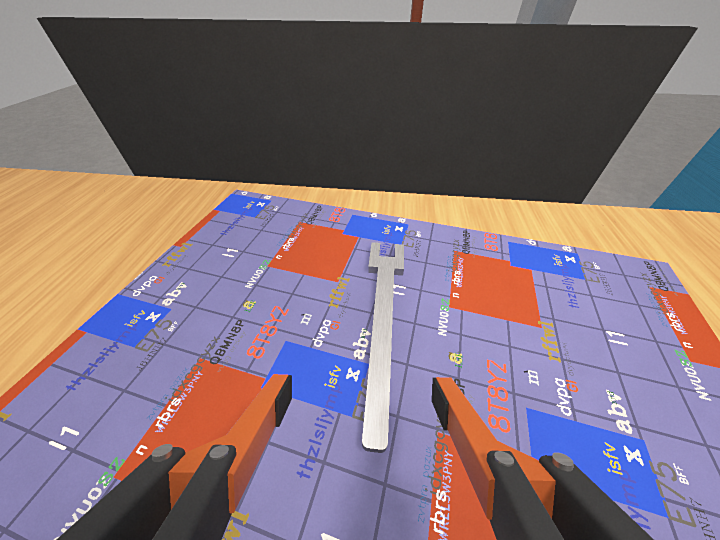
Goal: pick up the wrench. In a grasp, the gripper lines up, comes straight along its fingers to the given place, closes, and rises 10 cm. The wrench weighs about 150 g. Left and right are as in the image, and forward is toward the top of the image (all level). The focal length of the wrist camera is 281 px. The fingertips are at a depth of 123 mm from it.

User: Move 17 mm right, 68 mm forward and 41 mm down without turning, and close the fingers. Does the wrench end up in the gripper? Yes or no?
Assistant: Yes

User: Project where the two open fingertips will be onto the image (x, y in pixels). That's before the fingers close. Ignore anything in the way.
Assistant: (342, 312) and (428, 314)

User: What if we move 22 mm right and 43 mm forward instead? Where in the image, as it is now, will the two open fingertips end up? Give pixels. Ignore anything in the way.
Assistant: (345, 307) and (458, 309)

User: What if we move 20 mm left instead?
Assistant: (246, 386) and (385, 389)

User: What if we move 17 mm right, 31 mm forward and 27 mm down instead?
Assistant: (338, 350) and (443, 352)

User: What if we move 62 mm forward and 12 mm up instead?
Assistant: (306, 266) and (416, 267)
